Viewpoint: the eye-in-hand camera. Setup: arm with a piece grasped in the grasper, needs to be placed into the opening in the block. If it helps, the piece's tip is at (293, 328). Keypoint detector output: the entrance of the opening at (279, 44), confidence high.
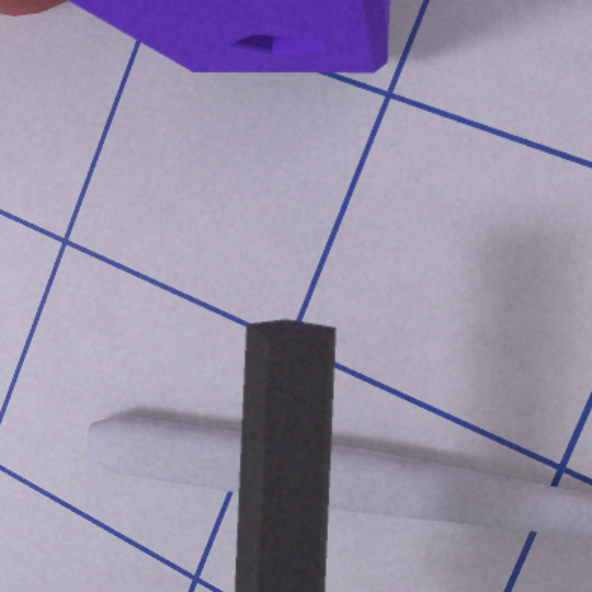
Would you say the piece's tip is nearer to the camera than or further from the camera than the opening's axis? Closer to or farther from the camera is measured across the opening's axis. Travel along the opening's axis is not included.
Nearer
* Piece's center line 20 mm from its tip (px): (284, 529)
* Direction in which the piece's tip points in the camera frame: [0.04, -1.00, 0.01]
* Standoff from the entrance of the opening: 29.0 mm
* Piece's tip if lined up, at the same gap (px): (267, 320)
